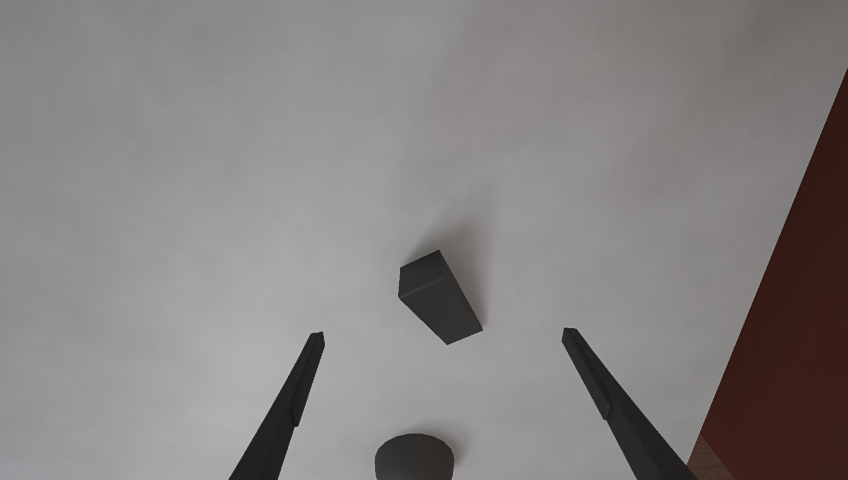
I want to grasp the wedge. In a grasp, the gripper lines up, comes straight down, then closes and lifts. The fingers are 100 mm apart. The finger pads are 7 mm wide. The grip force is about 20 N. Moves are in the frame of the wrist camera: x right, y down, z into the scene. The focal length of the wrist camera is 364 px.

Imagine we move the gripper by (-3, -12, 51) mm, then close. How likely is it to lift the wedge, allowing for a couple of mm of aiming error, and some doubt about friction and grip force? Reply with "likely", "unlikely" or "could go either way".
likely

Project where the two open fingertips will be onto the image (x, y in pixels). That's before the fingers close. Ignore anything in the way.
(343, 291) and (521, 288)
